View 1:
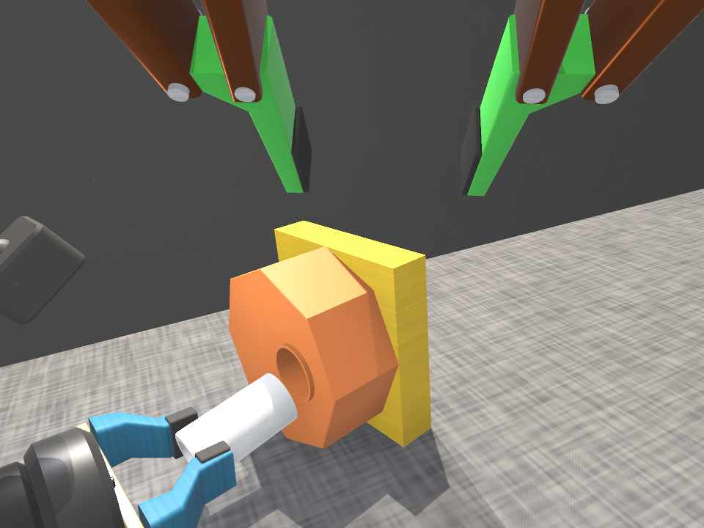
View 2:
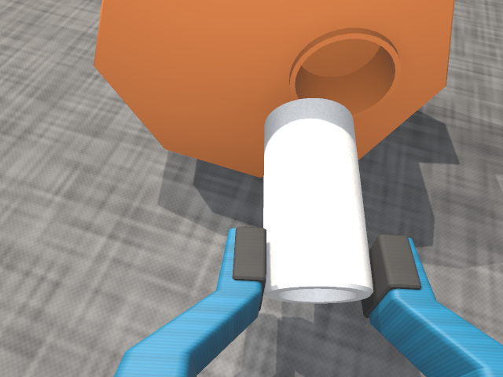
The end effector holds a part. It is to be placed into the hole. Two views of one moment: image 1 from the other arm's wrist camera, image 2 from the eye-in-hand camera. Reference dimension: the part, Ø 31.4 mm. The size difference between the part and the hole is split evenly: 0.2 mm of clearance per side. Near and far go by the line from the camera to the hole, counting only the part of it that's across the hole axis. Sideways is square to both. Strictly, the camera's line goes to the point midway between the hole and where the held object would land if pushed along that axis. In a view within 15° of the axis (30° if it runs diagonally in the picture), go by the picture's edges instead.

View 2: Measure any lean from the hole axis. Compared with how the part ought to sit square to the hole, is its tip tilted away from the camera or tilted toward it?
Toward it
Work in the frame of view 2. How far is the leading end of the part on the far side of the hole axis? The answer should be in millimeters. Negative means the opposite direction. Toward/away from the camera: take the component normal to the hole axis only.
13.8
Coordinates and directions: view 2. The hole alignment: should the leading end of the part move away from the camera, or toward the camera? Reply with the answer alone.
toward
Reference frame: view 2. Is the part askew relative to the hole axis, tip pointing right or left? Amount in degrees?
right, 2°
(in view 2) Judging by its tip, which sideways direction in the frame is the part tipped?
Right
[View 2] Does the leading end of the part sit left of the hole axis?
yes
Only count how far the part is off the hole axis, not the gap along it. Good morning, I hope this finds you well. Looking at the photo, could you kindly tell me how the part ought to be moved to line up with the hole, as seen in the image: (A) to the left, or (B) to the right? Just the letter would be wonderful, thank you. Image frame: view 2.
B
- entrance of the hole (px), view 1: (291, 374)
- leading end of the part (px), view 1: (280, 396)
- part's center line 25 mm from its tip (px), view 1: (244, 421)
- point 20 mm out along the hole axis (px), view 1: (261, 389)
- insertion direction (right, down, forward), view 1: [0.76, -0.29, 0.58]
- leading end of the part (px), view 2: (308, 126)
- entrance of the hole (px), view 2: (343, 82)
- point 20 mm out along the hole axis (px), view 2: (351, 127)
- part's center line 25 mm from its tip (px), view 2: (311, 189)
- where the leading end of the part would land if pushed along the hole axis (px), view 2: (307, 117)
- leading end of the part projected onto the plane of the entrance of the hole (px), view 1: (287, 393)
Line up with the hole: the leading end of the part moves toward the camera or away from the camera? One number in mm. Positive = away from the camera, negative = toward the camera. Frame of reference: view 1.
-17.6
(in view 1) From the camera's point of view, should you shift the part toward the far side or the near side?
The near side
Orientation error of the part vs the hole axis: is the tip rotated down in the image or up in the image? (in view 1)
up
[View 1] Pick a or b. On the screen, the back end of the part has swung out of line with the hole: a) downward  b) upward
a
